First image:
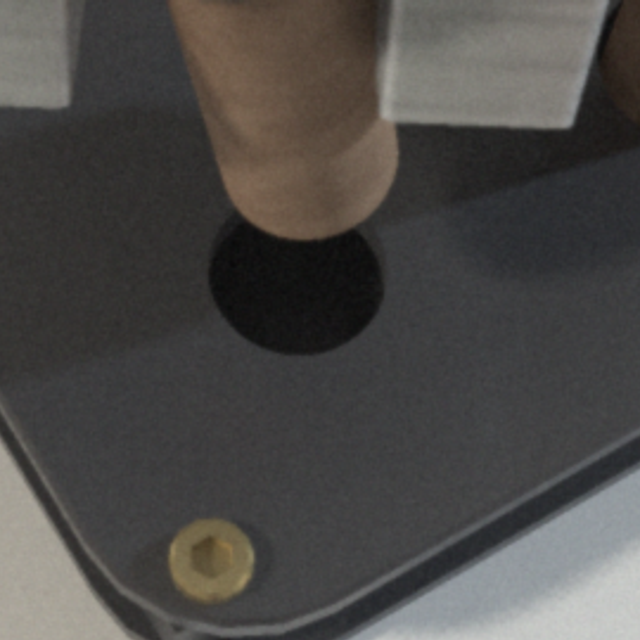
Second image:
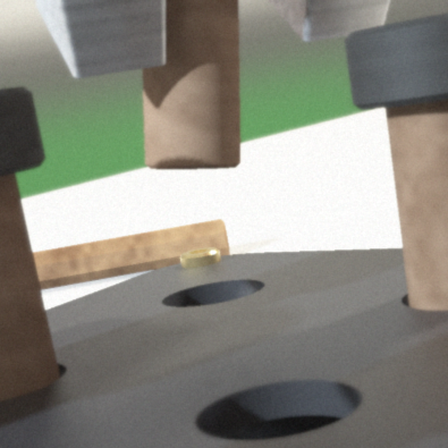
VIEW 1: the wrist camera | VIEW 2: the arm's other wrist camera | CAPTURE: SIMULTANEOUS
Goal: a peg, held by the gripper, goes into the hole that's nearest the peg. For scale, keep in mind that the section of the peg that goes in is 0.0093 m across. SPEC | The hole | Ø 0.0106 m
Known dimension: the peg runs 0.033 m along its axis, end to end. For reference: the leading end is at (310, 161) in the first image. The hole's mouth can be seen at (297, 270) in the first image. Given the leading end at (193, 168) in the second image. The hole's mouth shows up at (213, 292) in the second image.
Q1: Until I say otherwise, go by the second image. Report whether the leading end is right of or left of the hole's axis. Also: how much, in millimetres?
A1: right, 0.2 mm
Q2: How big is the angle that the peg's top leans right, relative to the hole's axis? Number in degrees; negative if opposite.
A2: 9
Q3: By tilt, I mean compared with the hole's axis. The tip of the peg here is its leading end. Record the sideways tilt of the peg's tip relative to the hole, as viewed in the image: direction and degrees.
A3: Left, 9°
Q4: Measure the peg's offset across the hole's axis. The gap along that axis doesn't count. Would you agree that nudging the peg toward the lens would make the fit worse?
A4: Yes
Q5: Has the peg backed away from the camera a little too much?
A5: No
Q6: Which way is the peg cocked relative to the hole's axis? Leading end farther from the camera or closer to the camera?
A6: closer
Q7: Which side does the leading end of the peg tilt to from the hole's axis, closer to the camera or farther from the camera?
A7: closer
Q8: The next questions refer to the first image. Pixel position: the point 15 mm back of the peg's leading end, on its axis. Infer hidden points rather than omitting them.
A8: (276, 8)
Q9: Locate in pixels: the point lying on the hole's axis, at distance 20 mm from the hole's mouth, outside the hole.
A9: (317, 104)
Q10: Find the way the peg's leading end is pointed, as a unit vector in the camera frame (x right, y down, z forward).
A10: [0.11, 0.21, 0.97]
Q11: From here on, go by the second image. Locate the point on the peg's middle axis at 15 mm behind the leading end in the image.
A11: (189, 6)
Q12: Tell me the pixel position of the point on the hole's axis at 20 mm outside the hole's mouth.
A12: (177, 91)
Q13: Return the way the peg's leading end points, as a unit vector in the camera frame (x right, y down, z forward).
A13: [0.01, 0.98, 0.19]
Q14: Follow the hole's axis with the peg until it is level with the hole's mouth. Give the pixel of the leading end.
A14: (215, 293)
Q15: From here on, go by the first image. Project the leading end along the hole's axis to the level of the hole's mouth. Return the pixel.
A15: (298, 259)
